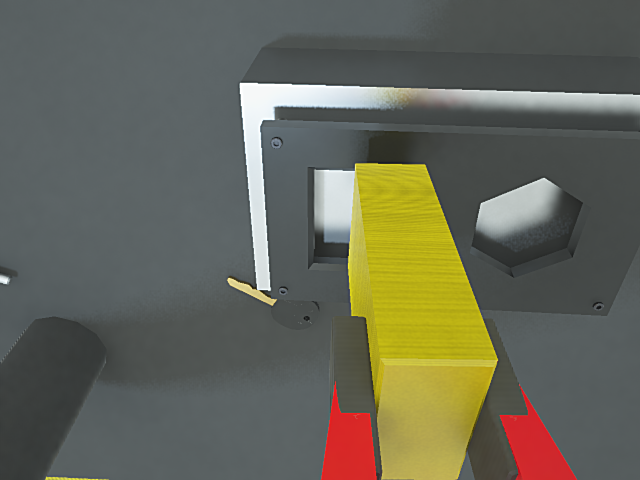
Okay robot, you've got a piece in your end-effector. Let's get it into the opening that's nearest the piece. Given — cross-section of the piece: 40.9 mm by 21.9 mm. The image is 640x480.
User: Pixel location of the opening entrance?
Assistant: (343, 223)

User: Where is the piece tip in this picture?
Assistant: (383, 217)

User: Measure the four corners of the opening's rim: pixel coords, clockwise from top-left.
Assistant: (313, 172), (378, 174), (370, 268), (313, 266)

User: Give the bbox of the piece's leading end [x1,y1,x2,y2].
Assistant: [350, 164, 421, 263]

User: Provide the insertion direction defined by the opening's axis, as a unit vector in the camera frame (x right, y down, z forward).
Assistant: [0.07, -0.57, 0.82]

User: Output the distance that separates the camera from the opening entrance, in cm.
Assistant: 18.9 cm

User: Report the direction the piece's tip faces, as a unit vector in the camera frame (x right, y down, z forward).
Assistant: [0.00, -0.58, 0.81]

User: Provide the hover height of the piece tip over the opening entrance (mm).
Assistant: 14

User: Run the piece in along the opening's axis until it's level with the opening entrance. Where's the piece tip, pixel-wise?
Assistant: (382, 195)

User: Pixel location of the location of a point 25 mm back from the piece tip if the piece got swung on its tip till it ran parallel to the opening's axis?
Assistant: (386, 262)

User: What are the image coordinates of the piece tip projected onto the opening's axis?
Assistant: (342, 245)

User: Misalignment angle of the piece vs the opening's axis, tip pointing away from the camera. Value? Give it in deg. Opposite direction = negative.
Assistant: -0.6

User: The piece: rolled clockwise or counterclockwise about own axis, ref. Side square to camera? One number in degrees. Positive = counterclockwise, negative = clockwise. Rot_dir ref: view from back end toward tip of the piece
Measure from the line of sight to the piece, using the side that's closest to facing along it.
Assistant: -14.5

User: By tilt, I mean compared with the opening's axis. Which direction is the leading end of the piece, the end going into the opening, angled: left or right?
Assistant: left

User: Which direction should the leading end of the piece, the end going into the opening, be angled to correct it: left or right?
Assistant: right

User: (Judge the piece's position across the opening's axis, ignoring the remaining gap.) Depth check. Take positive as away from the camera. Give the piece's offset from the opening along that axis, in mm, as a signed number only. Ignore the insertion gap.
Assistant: -12

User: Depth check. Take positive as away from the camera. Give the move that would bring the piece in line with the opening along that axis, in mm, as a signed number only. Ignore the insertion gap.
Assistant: +12

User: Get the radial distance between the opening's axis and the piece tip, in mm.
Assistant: 18
